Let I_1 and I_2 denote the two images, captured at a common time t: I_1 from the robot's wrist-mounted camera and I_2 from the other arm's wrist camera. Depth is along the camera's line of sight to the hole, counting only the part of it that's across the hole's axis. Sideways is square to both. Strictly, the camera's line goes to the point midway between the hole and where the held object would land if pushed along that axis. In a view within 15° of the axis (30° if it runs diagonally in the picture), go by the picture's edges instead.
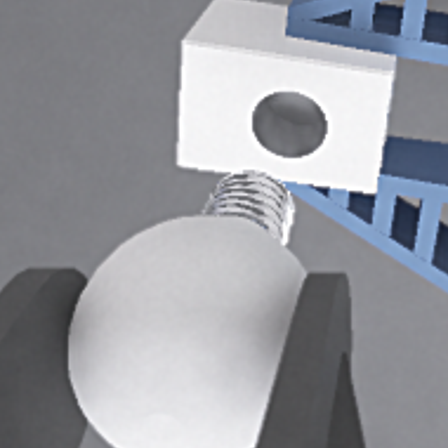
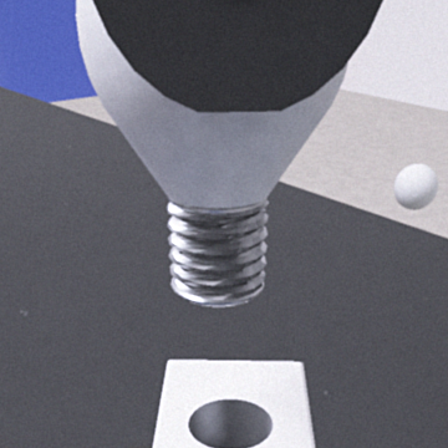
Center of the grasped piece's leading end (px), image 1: (253, 204)
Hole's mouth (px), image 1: (289, 125)
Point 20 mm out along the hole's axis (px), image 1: (263, 190)
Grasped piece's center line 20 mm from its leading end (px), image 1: (216, 293)
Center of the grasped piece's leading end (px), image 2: (218, 286)
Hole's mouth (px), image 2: (230, 423)
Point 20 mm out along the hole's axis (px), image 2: (231, 298)
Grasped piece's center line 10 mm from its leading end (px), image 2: (217, 207)
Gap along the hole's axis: 21.1 mm
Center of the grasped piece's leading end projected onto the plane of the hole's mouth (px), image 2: (218, 418)
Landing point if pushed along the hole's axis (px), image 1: (281, 133)
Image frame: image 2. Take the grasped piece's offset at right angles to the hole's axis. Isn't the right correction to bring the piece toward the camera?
Yes
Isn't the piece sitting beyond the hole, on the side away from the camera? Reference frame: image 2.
Yes
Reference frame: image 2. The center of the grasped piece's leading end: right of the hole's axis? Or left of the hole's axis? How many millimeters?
1.7 mm left
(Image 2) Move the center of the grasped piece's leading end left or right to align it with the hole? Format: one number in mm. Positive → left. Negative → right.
-1.7
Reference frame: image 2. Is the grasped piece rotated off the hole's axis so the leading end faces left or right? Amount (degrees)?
0°
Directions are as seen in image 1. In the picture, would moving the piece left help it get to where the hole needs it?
No
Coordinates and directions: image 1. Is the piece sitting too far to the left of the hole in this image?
Yes
